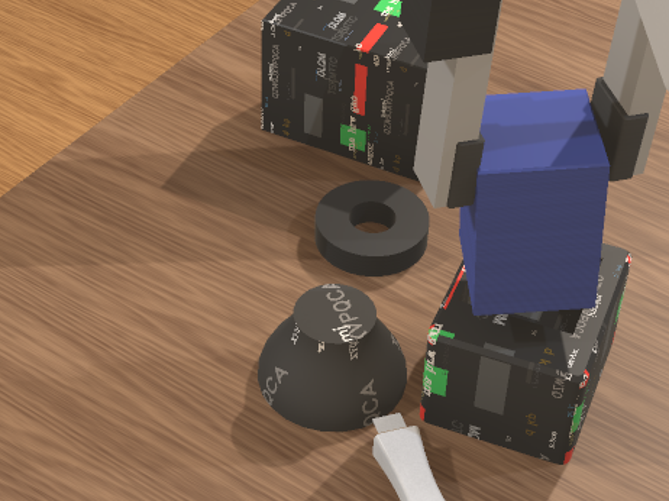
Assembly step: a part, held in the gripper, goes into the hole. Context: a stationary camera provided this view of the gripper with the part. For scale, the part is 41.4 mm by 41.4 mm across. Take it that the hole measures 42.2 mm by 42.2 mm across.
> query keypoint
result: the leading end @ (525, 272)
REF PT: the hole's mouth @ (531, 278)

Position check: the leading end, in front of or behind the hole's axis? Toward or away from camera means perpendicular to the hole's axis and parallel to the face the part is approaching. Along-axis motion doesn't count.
in front
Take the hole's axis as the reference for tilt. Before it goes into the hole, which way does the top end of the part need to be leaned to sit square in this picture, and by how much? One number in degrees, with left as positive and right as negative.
-4°
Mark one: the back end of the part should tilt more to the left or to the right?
right
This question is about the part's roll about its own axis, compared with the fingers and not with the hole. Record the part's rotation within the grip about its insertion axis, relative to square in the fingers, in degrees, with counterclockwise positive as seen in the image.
-15°
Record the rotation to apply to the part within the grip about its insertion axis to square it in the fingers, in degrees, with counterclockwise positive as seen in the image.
+15°
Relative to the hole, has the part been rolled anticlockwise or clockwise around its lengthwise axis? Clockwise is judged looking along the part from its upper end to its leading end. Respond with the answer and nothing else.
anticlockwise
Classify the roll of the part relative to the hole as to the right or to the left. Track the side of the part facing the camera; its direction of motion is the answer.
right
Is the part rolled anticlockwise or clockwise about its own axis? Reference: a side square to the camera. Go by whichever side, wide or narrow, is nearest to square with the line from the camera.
anticlockwise
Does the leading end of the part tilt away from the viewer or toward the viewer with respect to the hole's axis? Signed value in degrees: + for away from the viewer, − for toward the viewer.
-1
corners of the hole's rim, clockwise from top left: (493, 227), (603, 257), (573, 334), (457, 300)
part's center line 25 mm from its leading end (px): (528, 217)
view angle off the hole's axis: 47°
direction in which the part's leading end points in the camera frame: [0.04, 0.75, 0.66]
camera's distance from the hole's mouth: 56.2 cm
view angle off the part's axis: 48°
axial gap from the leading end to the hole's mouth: 13.2 mm
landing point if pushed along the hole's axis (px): (520, 299)
